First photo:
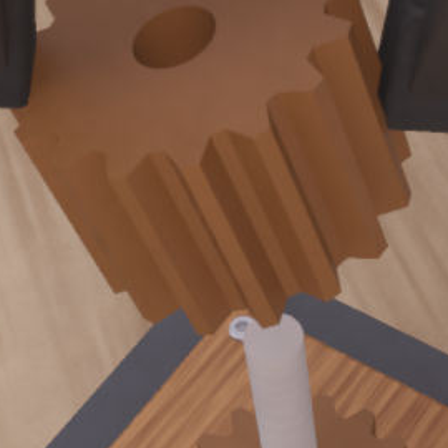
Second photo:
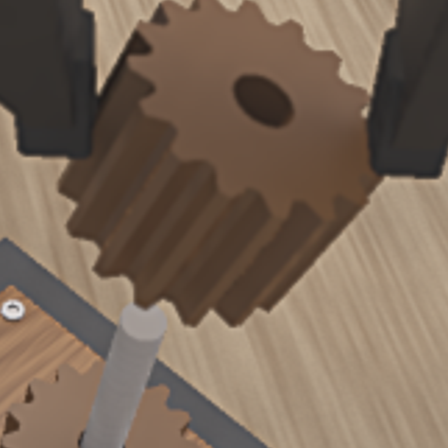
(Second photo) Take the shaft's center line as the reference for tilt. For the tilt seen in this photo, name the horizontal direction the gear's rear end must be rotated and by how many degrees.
Left, 12°
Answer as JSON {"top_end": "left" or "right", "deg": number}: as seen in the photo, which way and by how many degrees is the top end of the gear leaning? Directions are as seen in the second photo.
{"top_end": "right", "deg": 12}
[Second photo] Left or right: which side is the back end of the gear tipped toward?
Right
